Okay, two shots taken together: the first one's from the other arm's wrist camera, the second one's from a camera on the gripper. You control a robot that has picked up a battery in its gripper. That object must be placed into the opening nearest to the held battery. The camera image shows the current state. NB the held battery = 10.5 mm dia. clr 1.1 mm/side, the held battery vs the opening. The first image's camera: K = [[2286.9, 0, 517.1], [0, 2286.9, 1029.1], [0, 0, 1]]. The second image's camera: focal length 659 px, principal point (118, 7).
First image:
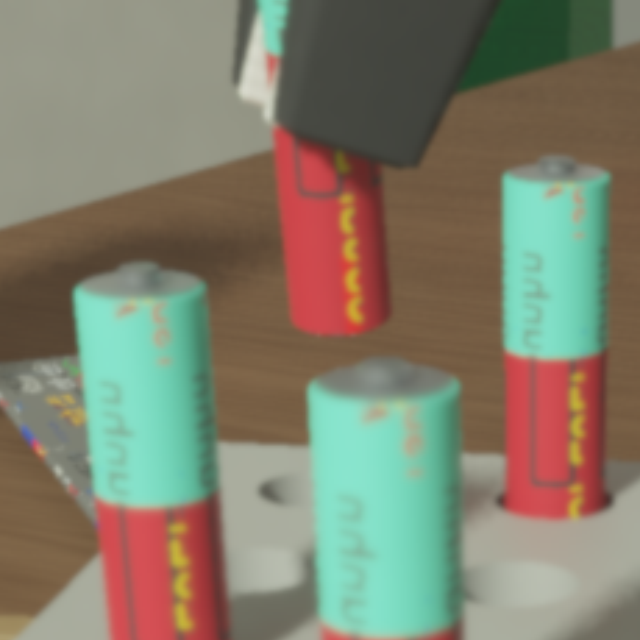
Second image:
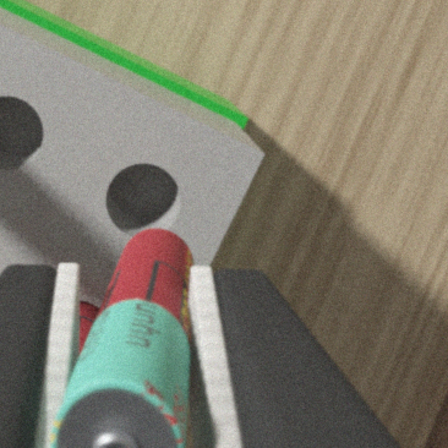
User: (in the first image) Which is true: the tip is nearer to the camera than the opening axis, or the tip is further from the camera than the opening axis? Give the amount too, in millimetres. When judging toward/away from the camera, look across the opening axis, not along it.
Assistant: further, 2 mm
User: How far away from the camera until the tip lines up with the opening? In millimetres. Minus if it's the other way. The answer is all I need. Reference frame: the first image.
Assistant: -2
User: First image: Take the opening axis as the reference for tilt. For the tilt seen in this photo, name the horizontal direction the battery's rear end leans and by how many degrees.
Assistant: Left, 2.5°
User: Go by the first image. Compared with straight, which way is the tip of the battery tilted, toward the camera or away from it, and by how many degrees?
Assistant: Away from the camera, 8.1°
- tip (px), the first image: (342, 318)
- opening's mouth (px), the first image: (316, 488)
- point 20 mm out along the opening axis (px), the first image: (306, 297)
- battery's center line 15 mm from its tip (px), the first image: (329, 172)
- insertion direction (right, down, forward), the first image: [0.00, 0.86, 0.51]
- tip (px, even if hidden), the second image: (157, 264)
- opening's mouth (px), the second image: (143, 200)
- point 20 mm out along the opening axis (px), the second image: (148, 244)
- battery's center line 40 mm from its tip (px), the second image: (122, 422)
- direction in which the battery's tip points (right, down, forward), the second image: [0.13, 0.06, 0.99]
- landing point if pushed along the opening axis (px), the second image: (151, 223)
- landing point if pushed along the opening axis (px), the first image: (349, 481)
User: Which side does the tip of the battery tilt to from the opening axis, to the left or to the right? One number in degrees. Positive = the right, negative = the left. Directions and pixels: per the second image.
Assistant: 6.8
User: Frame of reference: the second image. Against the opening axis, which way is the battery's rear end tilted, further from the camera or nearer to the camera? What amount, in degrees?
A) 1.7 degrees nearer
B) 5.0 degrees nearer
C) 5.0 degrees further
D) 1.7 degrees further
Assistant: B
